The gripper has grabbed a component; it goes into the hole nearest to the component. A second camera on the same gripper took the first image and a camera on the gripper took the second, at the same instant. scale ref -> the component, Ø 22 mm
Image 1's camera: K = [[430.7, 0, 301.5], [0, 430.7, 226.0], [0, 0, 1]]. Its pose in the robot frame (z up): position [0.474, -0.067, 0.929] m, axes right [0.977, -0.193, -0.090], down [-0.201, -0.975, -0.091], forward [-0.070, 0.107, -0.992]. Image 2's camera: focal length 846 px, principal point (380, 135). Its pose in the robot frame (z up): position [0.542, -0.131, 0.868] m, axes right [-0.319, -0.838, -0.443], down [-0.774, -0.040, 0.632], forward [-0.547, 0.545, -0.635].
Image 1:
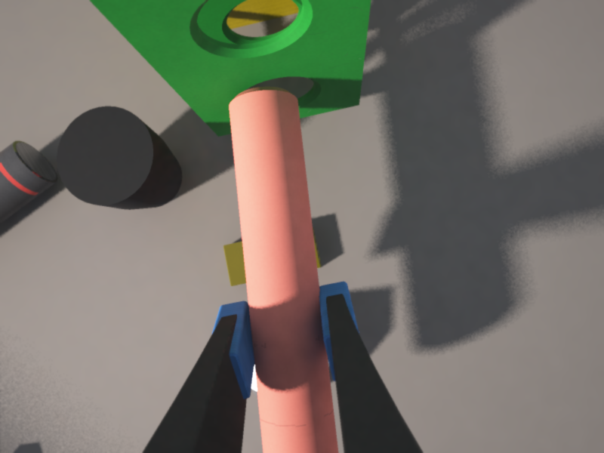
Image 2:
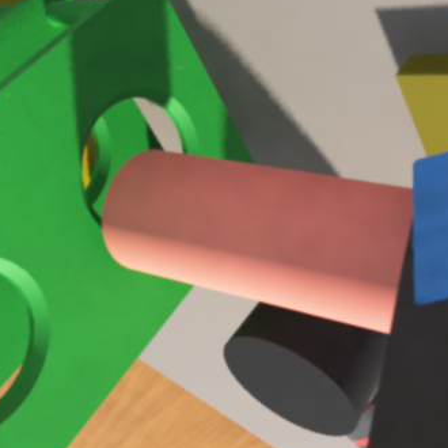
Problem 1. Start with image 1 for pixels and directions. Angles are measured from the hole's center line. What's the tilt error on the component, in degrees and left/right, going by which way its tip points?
5° right
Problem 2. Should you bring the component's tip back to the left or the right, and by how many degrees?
The left, 5°
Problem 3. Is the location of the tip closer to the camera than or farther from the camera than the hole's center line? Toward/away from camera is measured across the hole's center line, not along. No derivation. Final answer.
Closer
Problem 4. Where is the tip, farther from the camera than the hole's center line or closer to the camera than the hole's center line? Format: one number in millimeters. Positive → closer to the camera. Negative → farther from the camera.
6.1
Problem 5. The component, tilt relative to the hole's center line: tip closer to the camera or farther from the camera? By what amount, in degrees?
1° closer
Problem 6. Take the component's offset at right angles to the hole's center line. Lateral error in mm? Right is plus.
-5.2 mm
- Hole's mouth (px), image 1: (278, 97)
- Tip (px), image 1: (263, 98)
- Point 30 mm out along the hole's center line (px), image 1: (296, 184)
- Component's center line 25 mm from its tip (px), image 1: (271, 175)
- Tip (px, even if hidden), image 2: (141, 207)
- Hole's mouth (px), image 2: (144, 164)
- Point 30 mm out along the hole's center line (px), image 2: (266, 175)
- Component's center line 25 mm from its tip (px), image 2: (248, 229)
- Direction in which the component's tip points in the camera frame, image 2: [-0.86, -0.10, 0.50]
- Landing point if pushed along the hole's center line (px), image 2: (134, 206)
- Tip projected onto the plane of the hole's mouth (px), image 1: (261, 93)
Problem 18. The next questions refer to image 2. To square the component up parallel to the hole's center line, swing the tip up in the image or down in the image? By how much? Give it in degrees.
3° down
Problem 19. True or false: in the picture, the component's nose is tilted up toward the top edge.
True
